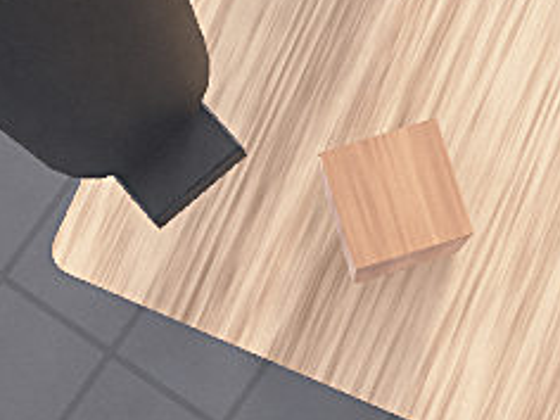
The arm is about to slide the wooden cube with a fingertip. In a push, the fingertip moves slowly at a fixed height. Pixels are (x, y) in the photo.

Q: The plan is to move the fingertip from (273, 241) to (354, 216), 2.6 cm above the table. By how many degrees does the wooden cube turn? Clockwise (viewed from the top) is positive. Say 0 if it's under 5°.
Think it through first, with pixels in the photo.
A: In the photo, it goes mostly right.
The center of mass is at (392, 205).
The push's line passes through the center of mass.
Pushing right, through the center of mass, slides it with almost no turn.
Answer: 0
